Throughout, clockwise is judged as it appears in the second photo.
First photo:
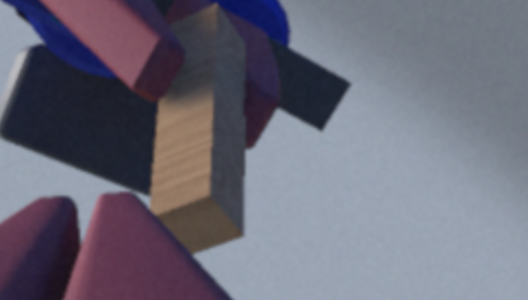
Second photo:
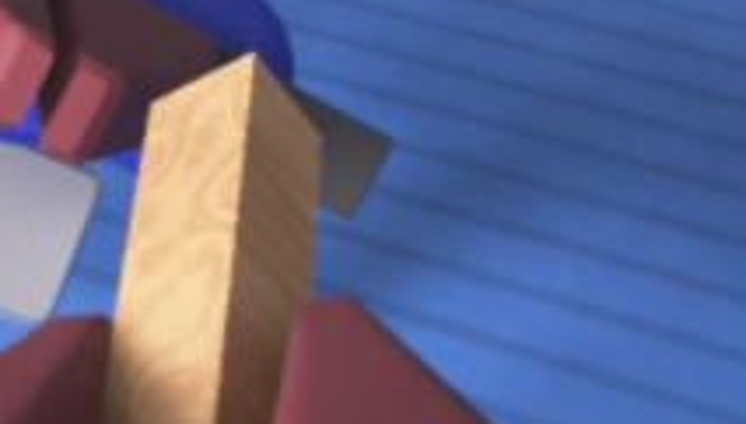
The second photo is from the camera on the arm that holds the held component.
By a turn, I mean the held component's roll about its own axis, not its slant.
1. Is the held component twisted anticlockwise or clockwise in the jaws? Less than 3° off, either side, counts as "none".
anticlockwise
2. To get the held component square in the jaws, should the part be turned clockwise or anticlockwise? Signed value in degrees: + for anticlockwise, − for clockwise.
-27
